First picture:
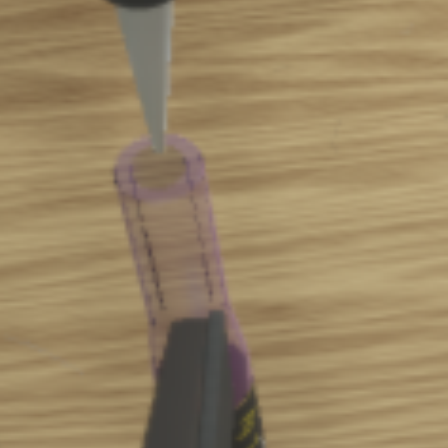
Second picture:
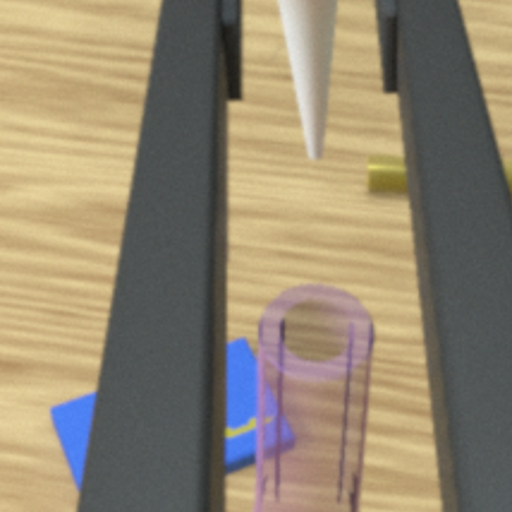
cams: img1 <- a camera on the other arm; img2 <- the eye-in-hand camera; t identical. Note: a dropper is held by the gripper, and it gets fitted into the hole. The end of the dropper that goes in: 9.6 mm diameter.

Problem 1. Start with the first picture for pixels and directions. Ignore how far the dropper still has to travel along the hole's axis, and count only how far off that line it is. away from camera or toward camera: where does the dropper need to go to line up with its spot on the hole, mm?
away from camera, 13.3 mm
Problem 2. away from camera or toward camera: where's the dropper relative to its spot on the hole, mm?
toward camera, 13.3 mm
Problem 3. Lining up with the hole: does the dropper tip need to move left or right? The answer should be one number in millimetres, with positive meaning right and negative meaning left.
-0.8
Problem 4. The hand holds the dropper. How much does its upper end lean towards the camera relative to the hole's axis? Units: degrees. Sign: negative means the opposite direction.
+1
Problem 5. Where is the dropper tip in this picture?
(159, 148)
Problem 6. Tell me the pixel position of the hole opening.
(158, 166)
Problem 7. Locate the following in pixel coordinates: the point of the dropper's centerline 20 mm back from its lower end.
(150, 64)
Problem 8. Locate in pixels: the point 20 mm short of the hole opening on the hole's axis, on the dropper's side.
(141, 89)
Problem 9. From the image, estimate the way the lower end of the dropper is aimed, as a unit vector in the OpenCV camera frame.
[-0.02, 0.57, 0.82]
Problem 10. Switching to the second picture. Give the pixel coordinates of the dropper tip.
(315, 154)
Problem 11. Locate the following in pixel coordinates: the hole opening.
(316, 329)
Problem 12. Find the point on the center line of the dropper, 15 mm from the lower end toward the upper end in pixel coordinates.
(311, 73)
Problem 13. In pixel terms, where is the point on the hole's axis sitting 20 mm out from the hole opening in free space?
(321, 233)
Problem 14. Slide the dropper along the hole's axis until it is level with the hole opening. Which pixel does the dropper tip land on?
(311, 250)
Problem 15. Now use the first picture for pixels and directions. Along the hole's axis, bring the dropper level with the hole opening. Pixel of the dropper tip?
(175, 225)
